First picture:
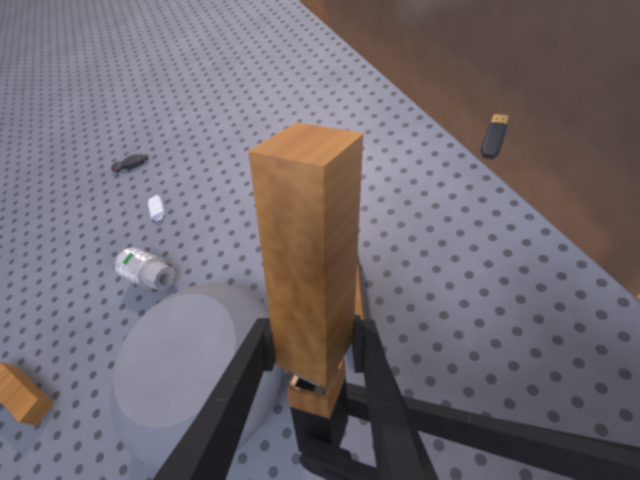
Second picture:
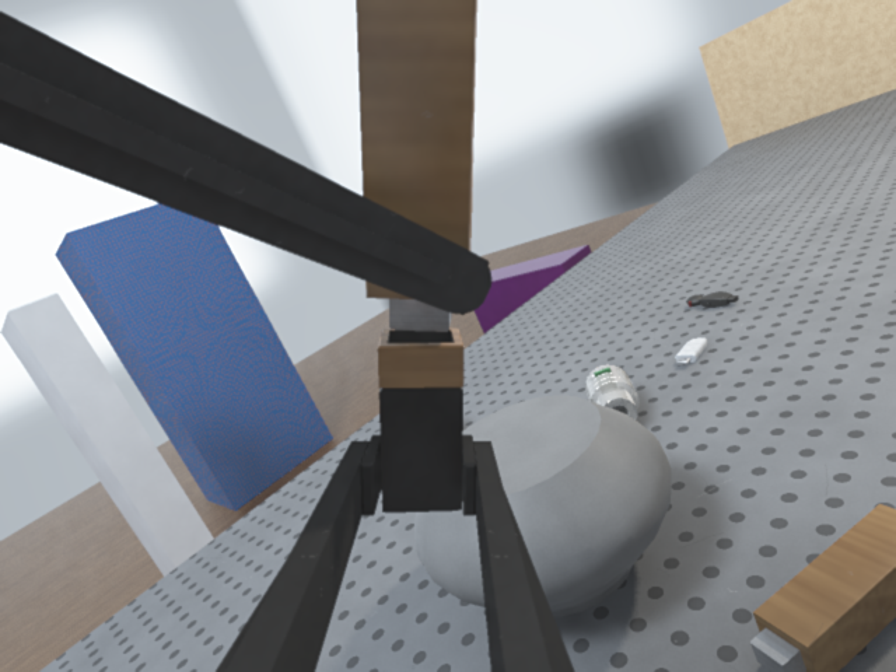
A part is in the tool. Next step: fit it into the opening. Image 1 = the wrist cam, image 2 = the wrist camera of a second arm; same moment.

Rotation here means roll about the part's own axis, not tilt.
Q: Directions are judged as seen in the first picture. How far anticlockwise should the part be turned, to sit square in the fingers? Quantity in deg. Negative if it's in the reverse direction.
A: 26
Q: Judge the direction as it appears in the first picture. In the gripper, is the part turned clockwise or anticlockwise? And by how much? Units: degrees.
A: Clockwise, 26°
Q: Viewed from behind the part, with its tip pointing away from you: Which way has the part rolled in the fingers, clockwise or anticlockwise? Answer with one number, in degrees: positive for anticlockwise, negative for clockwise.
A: -26
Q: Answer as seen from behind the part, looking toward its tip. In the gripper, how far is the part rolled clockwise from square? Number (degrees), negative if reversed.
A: 26
